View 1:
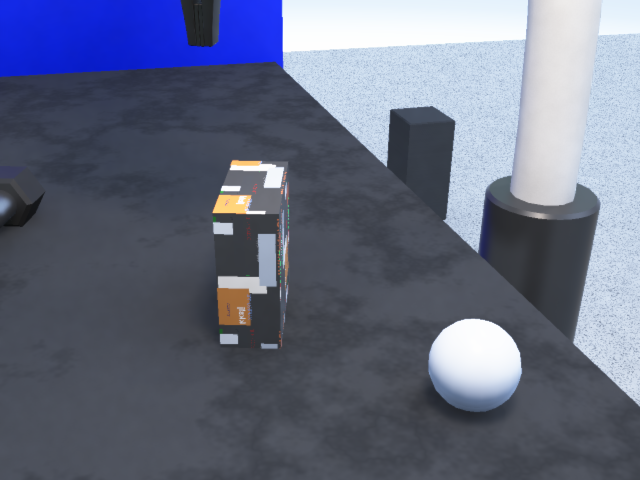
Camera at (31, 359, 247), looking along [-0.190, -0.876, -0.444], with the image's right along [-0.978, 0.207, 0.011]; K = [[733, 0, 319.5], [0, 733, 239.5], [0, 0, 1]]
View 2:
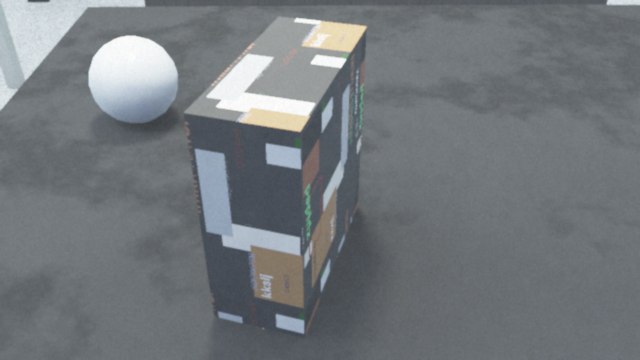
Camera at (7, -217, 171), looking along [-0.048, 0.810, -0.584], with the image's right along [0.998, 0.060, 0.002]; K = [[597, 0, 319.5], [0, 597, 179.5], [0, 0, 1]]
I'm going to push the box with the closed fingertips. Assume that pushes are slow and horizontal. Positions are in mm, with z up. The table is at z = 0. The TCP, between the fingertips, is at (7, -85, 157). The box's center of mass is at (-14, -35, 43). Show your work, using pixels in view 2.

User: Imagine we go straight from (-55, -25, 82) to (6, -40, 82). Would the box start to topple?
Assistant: Center of mass: (290, 170)
Path: (175, 59) to (347, 83)
The push is 82 mm up, and the edge of the base is 18 mm past the center of mass.
Tipping takes table friction over about 0.2, and most tables have more.
Answer: Yes.
